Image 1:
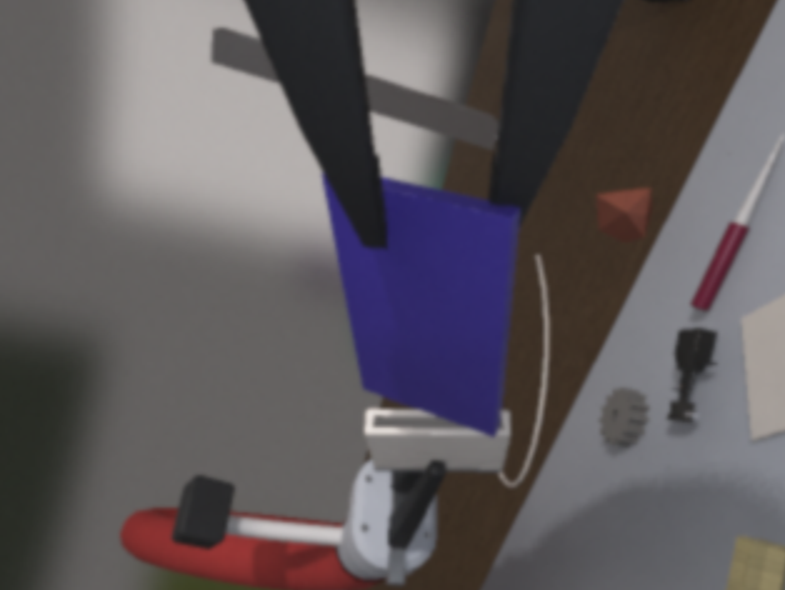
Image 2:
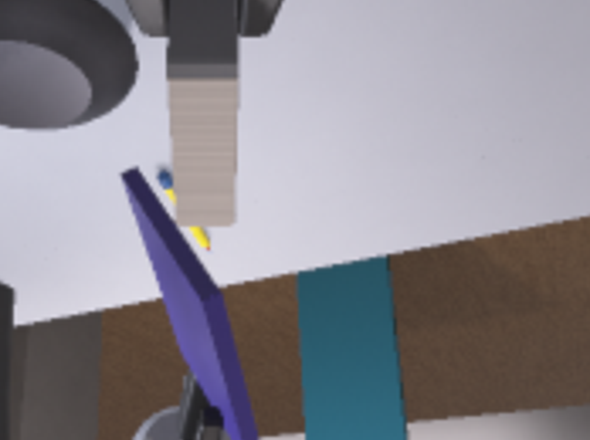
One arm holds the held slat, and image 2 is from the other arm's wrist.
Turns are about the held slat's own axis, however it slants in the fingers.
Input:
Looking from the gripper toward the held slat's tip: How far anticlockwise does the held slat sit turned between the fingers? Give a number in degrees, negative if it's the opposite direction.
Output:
-26
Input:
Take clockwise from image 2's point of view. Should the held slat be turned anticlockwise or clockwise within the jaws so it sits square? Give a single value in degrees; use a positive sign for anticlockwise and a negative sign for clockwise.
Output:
-26
